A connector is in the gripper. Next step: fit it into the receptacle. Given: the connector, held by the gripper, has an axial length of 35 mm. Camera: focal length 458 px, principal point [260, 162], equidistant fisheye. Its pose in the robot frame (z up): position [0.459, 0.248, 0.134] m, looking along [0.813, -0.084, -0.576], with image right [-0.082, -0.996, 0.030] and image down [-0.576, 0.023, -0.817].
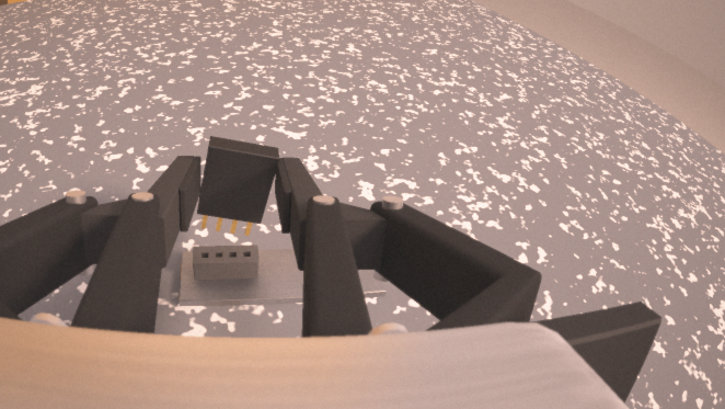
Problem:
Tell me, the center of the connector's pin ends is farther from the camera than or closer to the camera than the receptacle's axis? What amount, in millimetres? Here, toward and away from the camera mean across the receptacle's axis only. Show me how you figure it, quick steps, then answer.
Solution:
Leading end at [225, 230], receptacle at [225, 254]
Gap along the axis ≈ 12.1 mm
Pushed straight in, it lands at [225, 254]
Its miss has a component of 0.7 px closer to the camera
Scale that way ≈ 2.0 px/mm
Offset = 0.7 / 2.0 = 0.4 mm
=> closer, 0.4 mm

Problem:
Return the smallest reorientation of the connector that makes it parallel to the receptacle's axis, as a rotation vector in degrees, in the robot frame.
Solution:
[-11, 0, 0]

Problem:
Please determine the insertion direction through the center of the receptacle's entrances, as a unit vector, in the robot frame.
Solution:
[0.00, 0.00, -1.00]

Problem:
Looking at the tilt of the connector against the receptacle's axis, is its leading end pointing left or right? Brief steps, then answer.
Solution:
Leading end at [225, 230]
30 mm back along its center line: [241, 159]
If it were straight, that would be at [223, 159]
The difference has a component of 18.2 px right
At about 3.28 px/mm, that's 18.2 / 3.28 = 5.5 mm
Its upper end leans asin(5.5 / 30) = 11° that way, so its leading end points left
=> left

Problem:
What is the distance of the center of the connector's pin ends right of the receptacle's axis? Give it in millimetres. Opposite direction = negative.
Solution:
+0.1

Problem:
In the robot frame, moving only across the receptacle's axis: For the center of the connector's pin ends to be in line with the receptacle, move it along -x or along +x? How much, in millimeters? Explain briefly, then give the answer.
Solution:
Move right ≈ -0.1 mm, along [0.00, -1.00, 0.00]
Move farther from the camera ≈ 0.4 mm, along [1.00, 0.00, 0.00]
x: -0.1 × 0.0 + 0.4 × 1.0 = 0.4 mm
=> +x, 0.4 mm

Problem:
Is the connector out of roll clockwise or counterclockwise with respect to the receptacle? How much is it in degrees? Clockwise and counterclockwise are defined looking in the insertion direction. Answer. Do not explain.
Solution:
clockwise, 3°

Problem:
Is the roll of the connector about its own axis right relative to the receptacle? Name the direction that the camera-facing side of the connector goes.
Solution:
no
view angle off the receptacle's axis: 43°
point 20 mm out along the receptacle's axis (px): [224, 213]
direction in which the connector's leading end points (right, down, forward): [-0.21, 0.81, 0.55]
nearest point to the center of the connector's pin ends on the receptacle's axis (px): [224, 230]
